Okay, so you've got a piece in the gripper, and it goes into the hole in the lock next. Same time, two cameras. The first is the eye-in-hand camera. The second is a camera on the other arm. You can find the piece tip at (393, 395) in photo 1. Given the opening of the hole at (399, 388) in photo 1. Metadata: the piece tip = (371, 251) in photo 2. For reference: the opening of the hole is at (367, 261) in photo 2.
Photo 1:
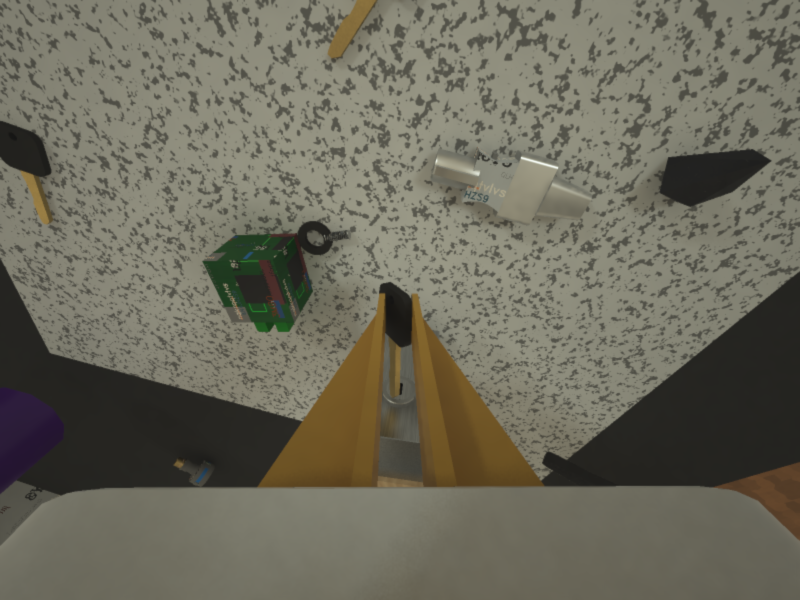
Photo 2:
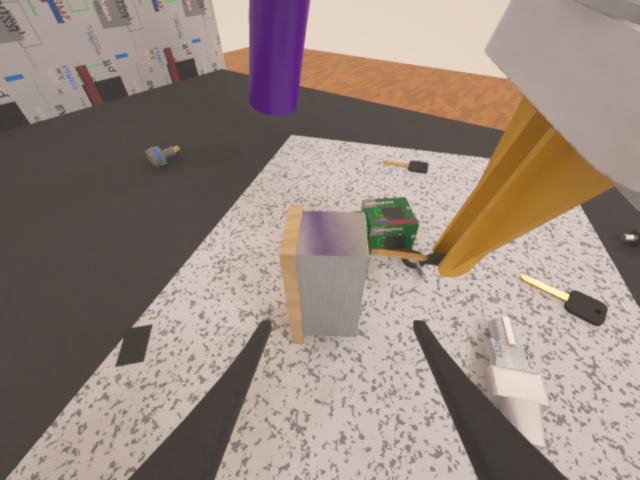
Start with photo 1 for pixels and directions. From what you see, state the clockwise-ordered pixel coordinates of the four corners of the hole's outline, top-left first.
(397, 382), (403, 383), (401, 395), (395, 394)

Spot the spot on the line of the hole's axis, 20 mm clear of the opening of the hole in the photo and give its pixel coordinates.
(402, 360)

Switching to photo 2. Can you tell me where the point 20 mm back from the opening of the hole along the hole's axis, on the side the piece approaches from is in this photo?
(402, 263)

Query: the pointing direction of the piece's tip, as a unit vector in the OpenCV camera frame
[-0.98, -0.12, -0.13]

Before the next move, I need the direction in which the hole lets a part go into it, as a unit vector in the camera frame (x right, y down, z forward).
[-1.00, -0.03, 0.05]

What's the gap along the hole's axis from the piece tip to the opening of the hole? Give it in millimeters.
2.0 mm

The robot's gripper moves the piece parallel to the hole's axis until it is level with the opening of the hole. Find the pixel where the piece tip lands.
(368, 251)

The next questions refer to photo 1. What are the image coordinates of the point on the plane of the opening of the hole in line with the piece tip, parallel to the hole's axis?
(393, 398)

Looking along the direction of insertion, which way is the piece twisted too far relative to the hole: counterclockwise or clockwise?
counterclockwise

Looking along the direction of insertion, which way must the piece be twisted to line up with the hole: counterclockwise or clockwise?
clockwise

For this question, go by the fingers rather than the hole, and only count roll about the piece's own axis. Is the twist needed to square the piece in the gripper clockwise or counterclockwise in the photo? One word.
clockwise

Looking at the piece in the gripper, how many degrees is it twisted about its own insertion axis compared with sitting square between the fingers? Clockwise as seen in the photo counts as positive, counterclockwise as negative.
-28°

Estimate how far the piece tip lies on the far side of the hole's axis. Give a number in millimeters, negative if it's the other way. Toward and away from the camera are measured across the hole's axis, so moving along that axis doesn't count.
-6.0

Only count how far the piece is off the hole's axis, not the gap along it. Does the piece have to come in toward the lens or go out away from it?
out

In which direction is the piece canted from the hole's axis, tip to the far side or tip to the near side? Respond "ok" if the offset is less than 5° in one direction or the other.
Near side

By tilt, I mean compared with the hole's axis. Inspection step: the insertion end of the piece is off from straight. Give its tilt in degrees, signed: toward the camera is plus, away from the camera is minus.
11°

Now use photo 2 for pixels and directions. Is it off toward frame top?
Yes

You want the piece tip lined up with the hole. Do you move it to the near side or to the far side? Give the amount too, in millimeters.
Far side, 3.0 mm

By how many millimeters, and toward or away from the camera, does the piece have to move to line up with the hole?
3.0 mm away from the camera.
